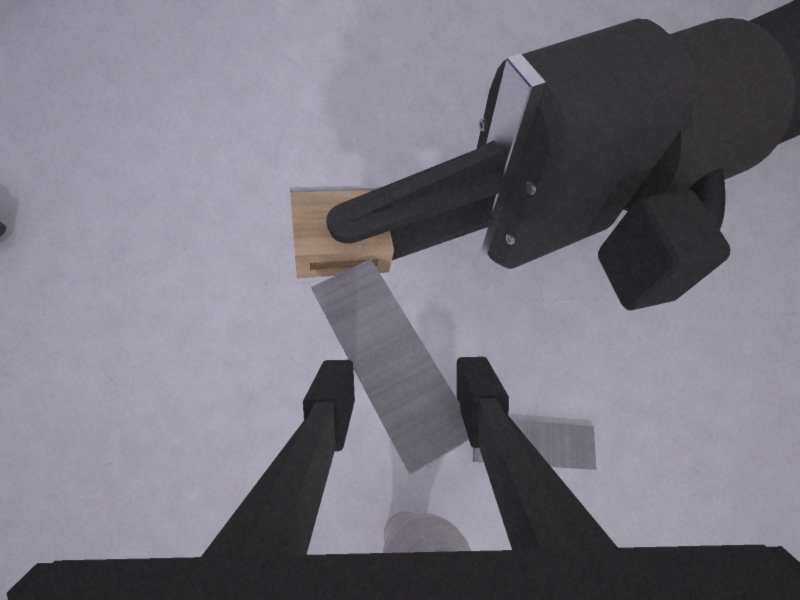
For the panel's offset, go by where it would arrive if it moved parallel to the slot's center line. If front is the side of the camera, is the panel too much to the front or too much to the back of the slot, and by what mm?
Too much to the front, 3 mm.
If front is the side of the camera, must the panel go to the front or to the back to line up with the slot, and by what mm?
To the back, 3 mm.
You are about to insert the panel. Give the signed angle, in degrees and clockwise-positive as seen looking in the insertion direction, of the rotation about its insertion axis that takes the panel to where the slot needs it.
+10°
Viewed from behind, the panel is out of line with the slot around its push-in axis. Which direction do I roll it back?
Clockwise
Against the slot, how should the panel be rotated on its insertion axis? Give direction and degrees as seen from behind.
Clockwise 10°
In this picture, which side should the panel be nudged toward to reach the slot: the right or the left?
It should be nudged toward the right.
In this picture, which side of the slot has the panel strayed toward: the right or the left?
It has strayed toward the left.
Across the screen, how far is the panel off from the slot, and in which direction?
2 mm to the left
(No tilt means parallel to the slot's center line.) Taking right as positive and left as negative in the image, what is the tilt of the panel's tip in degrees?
-19°
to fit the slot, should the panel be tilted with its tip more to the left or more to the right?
right
